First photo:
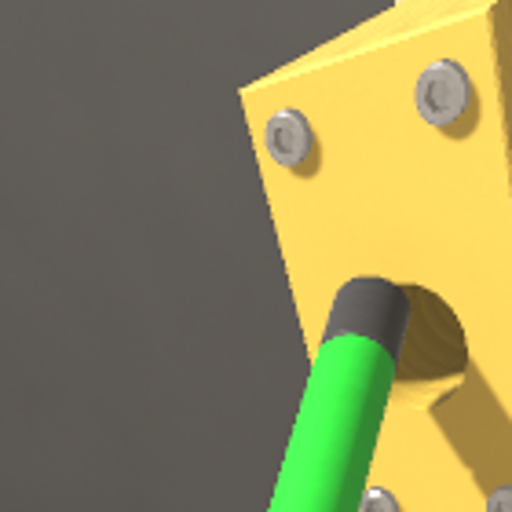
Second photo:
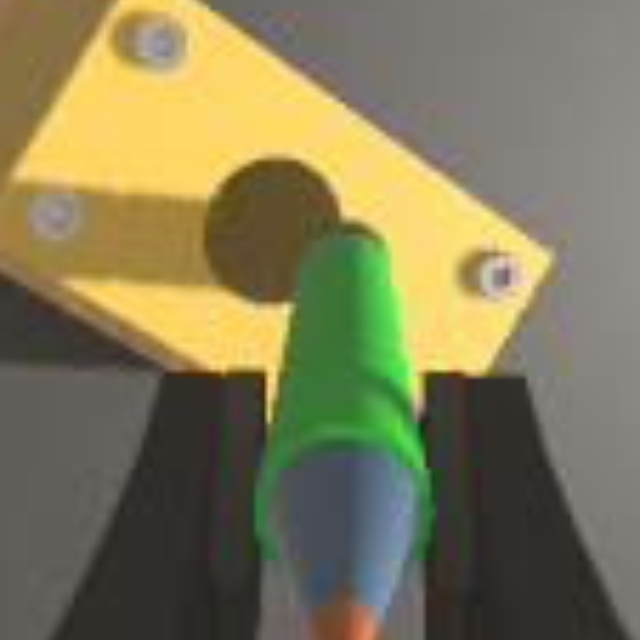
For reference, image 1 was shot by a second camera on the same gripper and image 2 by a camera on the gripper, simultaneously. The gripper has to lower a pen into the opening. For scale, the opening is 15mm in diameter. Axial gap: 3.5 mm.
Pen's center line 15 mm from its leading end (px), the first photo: (345, 401)
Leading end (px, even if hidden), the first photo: (373, 303)
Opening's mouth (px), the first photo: (408, 348)
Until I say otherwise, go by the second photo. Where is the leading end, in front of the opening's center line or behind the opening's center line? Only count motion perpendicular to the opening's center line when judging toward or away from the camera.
Behind
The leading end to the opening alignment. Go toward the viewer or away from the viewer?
Toward
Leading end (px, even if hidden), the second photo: (344, 261)
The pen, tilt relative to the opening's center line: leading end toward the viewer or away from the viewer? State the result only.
Away
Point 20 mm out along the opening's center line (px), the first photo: (320, 428)
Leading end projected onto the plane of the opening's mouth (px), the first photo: (388, 290)
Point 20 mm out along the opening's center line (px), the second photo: (355, 264)
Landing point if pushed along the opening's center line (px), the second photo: (331, 256)
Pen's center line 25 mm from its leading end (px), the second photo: (344, 306)
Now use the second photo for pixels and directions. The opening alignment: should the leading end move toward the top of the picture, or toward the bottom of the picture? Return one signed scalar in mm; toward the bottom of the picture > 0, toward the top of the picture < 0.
-0.1
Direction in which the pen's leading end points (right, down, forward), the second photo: [0.01, -0.19, 0.98]
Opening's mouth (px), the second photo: (273, 231)
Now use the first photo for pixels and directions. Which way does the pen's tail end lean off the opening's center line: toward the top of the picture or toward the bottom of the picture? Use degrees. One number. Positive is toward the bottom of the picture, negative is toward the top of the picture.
24
